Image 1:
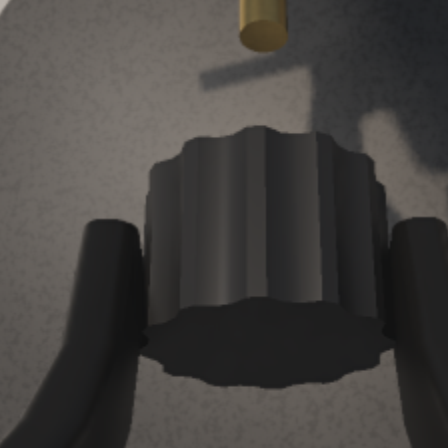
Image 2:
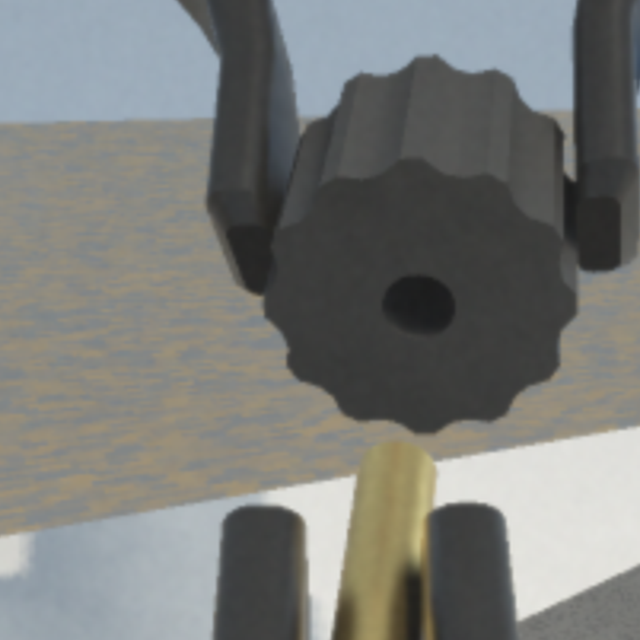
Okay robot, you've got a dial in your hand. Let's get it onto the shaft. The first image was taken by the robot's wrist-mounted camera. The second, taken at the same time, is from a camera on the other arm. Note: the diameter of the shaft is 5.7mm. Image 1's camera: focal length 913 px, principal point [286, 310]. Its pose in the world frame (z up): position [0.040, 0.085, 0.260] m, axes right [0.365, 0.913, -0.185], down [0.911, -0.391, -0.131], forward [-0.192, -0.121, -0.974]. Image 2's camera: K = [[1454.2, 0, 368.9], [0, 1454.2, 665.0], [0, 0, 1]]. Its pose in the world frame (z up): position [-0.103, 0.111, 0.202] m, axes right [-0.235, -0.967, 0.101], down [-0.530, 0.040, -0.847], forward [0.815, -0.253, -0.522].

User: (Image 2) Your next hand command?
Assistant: It's lined up and straight, so guide it straight on.
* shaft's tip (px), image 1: [263, 36]
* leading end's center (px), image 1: [265, 194]
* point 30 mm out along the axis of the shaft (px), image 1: [266, 265]
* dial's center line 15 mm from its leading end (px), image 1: [266, 322]
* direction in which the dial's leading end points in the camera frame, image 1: [-0.02, -0.92, 0.40]
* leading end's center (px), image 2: [418, 307]
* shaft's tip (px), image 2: [397, 473]
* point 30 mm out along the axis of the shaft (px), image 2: [425, 252]
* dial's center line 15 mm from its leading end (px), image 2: [430, 213]
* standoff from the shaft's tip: 21.4 mm
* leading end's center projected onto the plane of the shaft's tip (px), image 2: [397, 473]
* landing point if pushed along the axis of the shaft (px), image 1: [263, 36]
